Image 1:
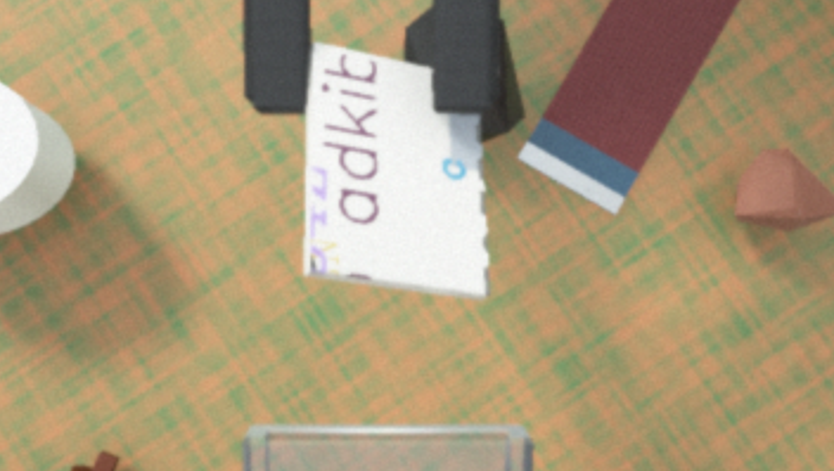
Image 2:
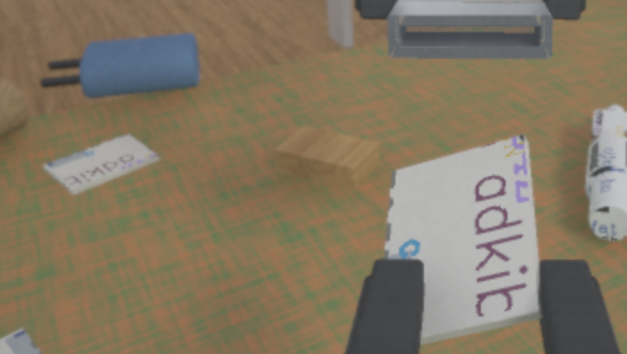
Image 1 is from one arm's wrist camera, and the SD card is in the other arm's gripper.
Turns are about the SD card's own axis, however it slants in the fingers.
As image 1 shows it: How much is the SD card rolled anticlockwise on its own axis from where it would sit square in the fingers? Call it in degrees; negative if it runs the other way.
-22
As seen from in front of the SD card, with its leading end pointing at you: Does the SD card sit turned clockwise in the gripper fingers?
Yes
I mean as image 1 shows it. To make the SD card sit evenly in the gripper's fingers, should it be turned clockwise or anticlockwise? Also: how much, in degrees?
22° anticlockwise
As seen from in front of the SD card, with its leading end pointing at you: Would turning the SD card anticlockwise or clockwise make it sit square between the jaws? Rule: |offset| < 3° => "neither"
Anticlockwise
